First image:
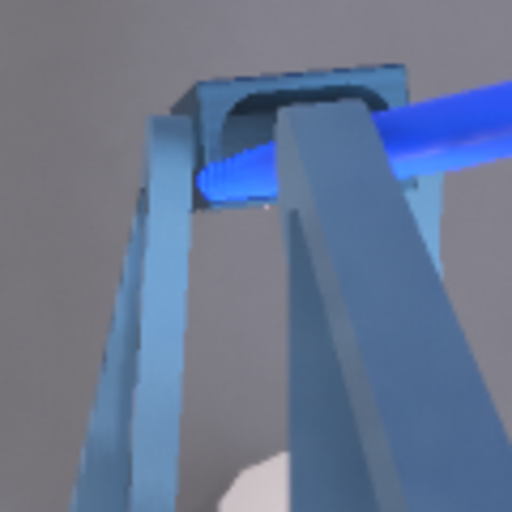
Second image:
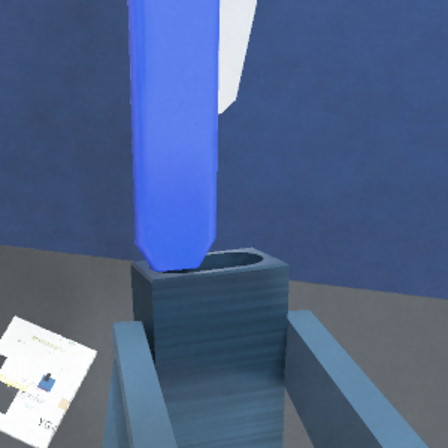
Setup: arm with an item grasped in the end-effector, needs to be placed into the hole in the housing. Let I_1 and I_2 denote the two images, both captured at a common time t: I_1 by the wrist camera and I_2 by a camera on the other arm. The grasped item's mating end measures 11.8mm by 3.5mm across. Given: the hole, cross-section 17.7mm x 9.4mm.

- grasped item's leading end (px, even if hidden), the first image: (252, 179)
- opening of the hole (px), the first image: (308, 135)
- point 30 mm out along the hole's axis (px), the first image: (365, 113)
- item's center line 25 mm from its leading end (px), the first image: (297, 168)
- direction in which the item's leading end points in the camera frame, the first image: [-0.10, 0.00, 0.99]
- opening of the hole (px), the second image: (206, 262)
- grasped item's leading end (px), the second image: (175, 267)
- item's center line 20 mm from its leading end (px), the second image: (174, 120)
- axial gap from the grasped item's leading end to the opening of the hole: 0.0007 m
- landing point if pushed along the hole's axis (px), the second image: (175, 272)
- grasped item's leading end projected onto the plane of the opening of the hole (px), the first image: (251, 179)

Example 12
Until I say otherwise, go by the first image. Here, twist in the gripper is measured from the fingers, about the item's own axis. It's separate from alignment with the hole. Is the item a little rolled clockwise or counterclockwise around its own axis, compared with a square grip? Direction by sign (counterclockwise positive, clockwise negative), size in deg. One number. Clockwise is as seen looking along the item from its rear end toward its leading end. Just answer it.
0

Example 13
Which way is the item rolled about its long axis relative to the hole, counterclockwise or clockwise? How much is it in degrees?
0°

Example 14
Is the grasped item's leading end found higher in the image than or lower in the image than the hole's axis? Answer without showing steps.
lower

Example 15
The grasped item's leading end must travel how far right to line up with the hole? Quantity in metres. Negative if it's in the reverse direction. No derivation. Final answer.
0.0057
